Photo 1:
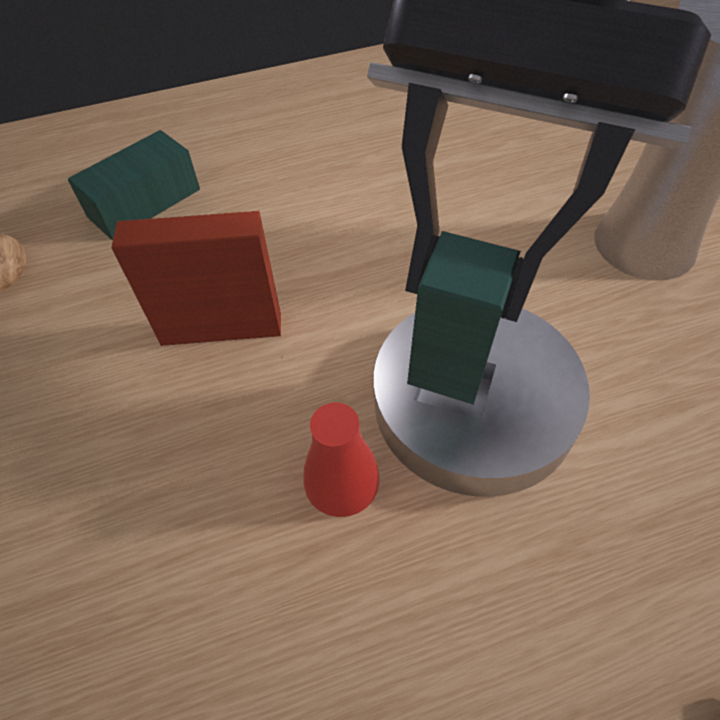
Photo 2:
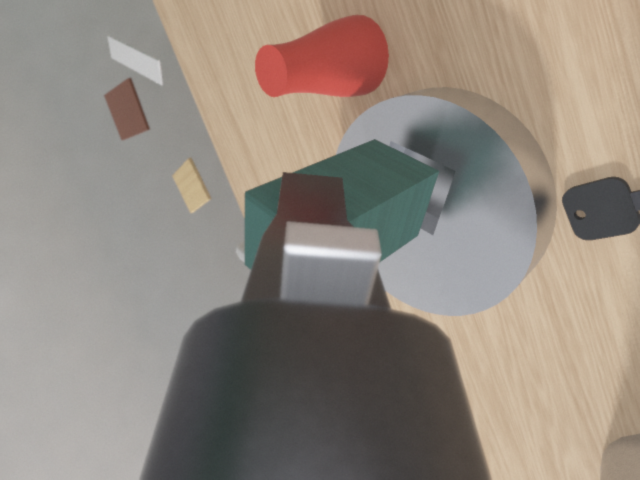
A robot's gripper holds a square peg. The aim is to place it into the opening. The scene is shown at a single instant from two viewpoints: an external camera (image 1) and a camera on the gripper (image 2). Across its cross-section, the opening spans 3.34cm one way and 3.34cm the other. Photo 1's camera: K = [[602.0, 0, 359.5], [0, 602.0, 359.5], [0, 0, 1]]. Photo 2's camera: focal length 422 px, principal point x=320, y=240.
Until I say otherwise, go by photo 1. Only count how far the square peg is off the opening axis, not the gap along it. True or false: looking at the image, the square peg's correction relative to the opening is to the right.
True
